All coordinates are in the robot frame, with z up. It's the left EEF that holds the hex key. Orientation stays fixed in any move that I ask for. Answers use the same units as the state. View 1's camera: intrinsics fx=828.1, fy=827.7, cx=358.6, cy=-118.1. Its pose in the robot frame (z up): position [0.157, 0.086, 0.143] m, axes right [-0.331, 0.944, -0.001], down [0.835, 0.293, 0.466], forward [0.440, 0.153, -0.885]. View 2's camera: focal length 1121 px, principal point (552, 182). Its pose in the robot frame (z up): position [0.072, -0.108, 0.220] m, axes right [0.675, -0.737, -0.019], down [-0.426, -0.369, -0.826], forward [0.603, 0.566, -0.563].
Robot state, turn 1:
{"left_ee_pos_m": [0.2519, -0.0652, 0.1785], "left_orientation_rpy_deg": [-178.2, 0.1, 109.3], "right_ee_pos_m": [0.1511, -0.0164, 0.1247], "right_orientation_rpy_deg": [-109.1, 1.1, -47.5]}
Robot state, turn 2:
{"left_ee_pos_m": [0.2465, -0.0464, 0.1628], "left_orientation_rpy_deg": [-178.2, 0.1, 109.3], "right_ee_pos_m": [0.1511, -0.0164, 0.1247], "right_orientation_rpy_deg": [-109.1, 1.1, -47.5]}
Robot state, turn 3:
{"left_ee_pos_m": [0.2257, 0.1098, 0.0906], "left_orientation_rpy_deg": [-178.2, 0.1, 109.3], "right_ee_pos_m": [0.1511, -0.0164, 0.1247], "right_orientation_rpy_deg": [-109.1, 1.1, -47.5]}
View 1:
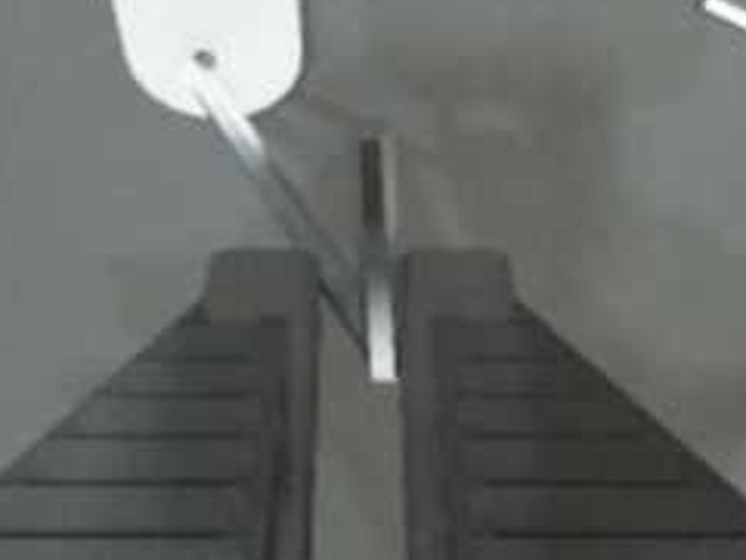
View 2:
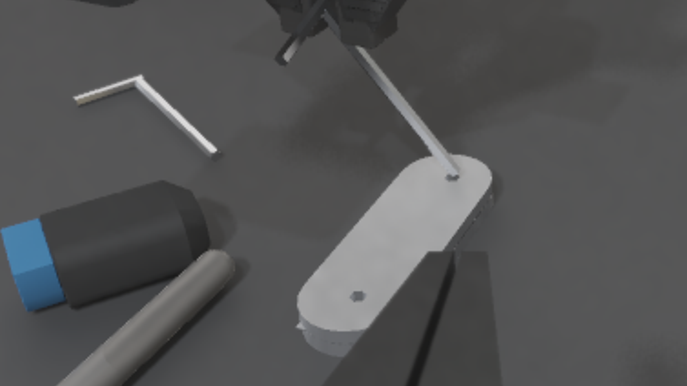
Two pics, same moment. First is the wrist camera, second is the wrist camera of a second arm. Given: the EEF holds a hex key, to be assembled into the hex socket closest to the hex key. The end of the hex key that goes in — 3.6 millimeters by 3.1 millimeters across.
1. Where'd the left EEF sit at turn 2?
[0.2465, -0.0464, 0.1628]

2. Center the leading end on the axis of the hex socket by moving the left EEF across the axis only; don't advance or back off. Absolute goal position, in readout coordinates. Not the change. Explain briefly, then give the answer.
Now at [0.2257, 0.1098, 0.0906]
Move by [-0.0003, 0.0013, 0.0000]
x: 0.2257 - 0.0003 = 0.2254
y: 0.1098 + 0.0013 = 0.1111
z: 0.0906 + 0.0000 = 0.0906
=> [0.2254, 0.1111, 0.0906]
